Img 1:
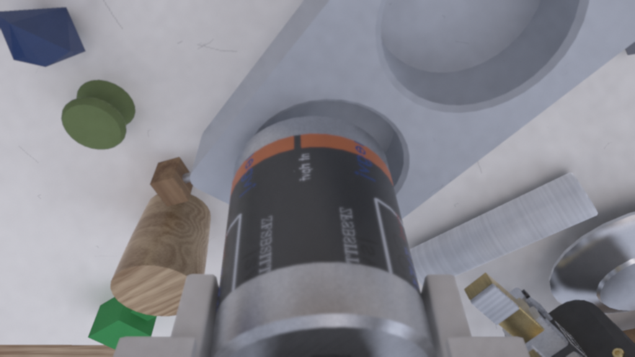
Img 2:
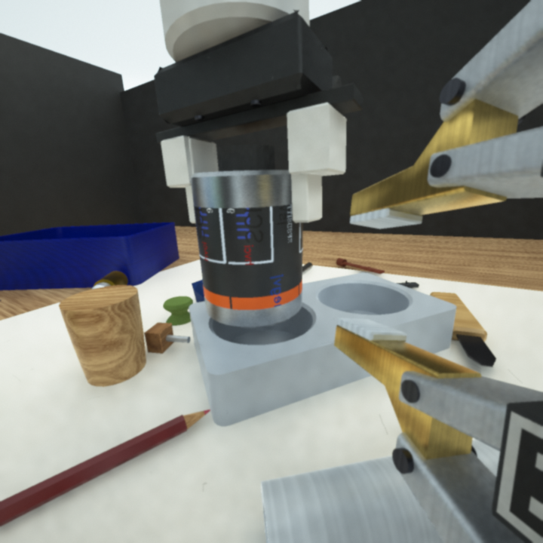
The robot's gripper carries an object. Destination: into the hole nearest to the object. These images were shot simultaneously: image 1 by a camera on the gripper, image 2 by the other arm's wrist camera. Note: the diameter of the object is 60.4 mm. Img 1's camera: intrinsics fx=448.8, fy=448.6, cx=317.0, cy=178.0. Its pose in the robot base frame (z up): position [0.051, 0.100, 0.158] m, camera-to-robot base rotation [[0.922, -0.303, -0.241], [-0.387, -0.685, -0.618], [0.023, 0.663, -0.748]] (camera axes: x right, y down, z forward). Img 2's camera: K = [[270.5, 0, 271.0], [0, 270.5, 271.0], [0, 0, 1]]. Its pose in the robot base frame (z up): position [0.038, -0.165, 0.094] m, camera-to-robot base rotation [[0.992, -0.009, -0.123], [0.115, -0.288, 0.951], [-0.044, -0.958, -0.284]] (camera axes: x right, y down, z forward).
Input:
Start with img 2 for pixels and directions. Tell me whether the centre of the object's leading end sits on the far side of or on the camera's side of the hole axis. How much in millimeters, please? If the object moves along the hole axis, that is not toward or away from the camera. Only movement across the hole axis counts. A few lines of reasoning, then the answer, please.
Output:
Img 2: leading end at [254, 305], hole at [262, 316]
Img 1: leading end at [311, 176], hole at [327, 169]
Let g be the gap along the axis, d the offset away from img 2's camera, and s the offset to the right in img 2
s ≈ -4.7 mm
In img 2 it looks 7.1 mm out along the axis: 0.9 g + 0.44 d + 0.01 s = 7.1
In img 1 it looks 2.1 mm out along the axis: 0.65 g - 0.66 d - 0.38 s = 2.1
Solving: g = 5.5 mm, d = 5.0 mm
Answer: 5.0 mm to the far side
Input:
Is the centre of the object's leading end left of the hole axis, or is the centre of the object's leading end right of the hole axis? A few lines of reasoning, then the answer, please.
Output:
Leading end at [254, 305], hole at [262, 316]
Gap along the axis ≈ 5.5 mm
Pushed straight in, it lands at [255, 313]
Its miss has a component of 7.4 px left
Scale that way ≈ 1.57 px/mm
Offset = 7.4 / 1.57 = 4.7 mm
Answer: Left
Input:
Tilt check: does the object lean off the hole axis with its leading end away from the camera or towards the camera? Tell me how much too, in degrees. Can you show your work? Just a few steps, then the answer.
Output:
If it were straight, the object would be seen about 67° from end-on
It's seen about 64° from end-on
Its tail end leans 67 - 64 = 3° towards the camera, so its leading end points away from the camera
Answer: 3 deg away
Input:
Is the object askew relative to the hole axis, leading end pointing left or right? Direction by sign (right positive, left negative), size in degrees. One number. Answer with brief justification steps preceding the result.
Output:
Leading end at [254, 305]
50 mm back along its center line: [250, 227]
If it were straight, that would be at [249, 226]
The difference has a component of 1.0 px right
At about 1.72 px/mm, that's 1.0 / 1.72 = 0.6 mm
Its tail end leans asin(0.6 / 50) = 1° that way, so its leading end points left
Answer: -1
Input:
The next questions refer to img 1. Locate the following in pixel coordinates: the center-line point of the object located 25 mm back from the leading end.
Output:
[314, 224]
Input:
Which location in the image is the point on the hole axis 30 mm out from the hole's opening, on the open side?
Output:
[330, 224]
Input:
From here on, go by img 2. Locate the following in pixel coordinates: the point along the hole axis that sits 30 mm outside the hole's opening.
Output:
[259, 270]
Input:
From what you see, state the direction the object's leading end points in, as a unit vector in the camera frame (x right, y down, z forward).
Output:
[0.03, 0.95, 0.32]
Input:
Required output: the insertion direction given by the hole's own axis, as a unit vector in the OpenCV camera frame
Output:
[0.04, 0.96, 0.28]
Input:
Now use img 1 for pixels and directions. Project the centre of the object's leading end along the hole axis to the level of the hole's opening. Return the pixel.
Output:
[310, 167]
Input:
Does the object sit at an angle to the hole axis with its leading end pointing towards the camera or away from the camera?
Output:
Towards
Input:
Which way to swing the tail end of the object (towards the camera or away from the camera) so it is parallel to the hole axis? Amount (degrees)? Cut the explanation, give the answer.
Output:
2 deg towards
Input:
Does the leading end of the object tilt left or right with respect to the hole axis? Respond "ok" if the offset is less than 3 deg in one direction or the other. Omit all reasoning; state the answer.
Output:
ok
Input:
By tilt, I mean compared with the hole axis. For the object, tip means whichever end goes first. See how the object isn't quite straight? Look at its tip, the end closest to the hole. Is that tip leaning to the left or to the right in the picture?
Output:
Left
